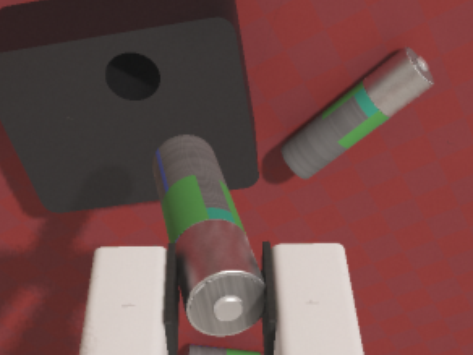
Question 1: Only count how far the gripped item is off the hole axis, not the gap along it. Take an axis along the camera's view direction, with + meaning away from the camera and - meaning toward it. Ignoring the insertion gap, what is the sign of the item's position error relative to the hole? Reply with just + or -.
-
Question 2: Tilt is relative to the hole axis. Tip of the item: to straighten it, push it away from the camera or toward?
Toward
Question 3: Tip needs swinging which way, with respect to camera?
Toward the camera.
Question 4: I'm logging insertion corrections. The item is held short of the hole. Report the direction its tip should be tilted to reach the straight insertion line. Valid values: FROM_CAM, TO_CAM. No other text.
TO_CAM
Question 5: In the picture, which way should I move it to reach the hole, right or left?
left
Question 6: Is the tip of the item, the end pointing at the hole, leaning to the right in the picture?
No
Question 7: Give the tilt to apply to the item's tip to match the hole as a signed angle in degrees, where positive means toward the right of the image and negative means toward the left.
+9°
